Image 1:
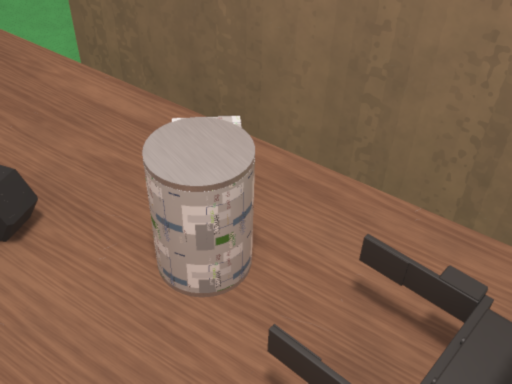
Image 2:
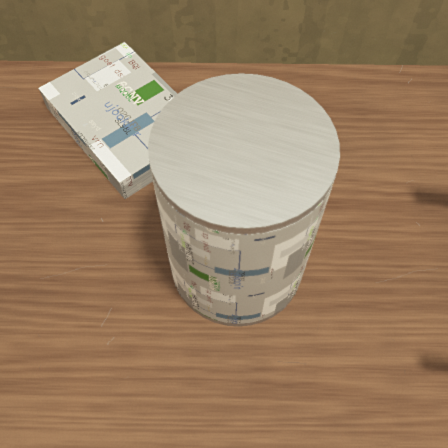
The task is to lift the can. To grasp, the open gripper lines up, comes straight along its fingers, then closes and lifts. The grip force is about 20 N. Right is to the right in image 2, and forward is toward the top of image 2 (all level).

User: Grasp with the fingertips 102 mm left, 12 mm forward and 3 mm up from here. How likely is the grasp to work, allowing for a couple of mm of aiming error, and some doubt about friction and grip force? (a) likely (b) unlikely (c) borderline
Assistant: a
